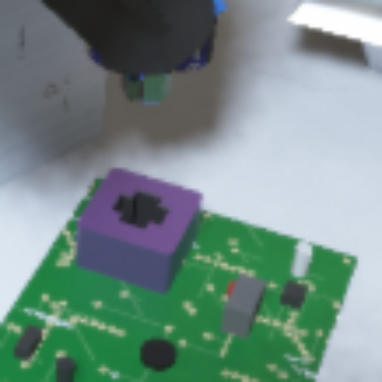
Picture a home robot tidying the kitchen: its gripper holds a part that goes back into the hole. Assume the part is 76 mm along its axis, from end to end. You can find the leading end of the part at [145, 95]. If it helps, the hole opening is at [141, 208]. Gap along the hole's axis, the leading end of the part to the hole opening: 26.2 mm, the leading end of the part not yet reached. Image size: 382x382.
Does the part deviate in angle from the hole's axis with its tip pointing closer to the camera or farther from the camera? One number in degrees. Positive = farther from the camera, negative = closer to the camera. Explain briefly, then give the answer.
Tip at [145, 95]
10 mm back along its center line: [148, 53]
If it were straight, that would be at [148, 55]
The difference has a component of 2.5 px farther from the camera
At about 2.73 px/mm, that's 2.5 / 2.73 = 0.9 mm
Its top leans asin(0.9 / 10) = 5° that way, so its tip points closer to the camera
Answer: -5

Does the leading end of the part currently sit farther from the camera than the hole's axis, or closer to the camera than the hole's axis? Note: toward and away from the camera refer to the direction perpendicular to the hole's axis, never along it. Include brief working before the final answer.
Tip at [145, 95], hole at [141, 208]
Gap along the axis ≈ 26.2 mm
Pushed straight in, it lands at [136, 190]
Its miss has a component of 17.4 px farther from the camera
Scale that way ≈ 2.98 px/mm
Offset = 17.4 / 2.98 = 5.8 mm
Answer: Farther

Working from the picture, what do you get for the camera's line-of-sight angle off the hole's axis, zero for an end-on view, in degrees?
49

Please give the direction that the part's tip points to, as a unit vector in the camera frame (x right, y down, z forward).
[-0.05, 0.77, 0.63]

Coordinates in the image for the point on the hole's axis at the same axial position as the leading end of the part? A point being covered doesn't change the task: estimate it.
[150, 112]
